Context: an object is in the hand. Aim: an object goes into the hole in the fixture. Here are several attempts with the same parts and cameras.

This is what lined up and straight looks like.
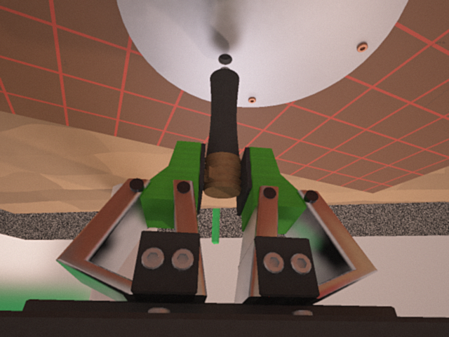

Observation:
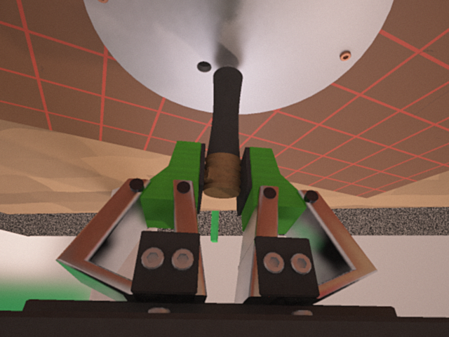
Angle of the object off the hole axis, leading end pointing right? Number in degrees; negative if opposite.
+1.2
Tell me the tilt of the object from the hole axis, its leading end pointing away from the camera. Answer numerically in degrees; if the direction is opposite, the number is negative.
-1.4
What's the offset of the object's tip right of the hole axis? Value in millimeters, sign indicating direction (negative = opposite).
+12.1
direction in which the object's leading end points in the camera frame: [0.05, -0.91, 0.40]
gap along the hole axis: 0.2 mm

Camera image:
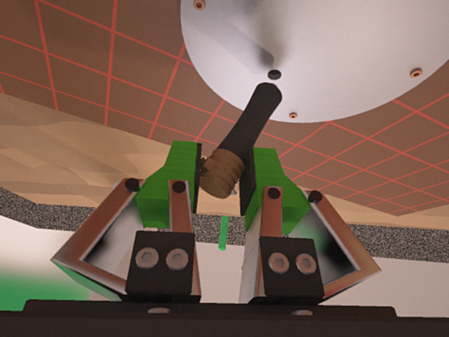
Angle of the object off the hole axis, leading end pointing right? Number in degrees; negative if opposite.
+19.8
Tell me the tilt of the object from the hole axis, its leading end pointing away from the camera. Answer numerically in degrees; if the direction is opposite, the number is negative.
+7.7
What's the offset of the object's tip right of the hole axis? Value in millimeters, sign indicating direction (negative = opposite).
-0.7
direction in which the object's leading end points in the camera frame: [0.45, -0.76, 0.47]
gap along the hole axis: 7.8 mm

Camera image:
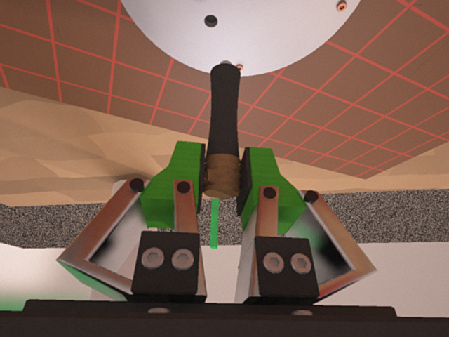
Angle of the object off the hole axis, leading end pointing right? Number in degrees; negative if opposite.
+0.5
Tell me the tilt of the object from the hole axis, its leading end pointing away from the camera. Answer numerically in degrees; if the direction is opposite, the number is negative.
-6.8
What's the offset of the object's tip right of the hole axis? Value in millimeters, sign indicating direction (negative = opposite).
+8.5
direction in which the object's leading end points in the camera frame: [0.03, -0.94, 0.35]
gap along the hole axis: 30.6 mm

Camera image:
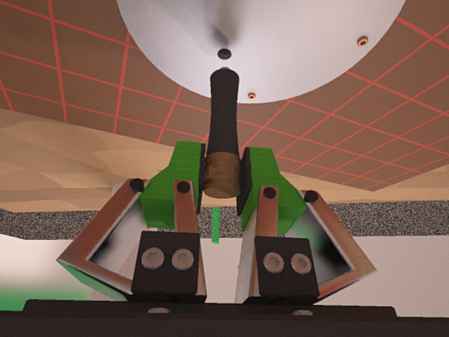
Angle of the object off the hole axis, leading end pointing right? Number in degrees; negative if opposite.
0.0
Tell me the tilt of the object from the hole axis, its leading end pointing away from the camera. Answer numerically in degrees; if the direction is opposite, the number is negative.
0.0
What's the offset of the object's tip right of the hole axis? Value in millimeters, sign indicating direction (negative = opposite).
+0.5
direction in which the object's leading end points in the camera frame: [0.02, -0.90, 0.43]
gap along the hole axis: 9.4 mm
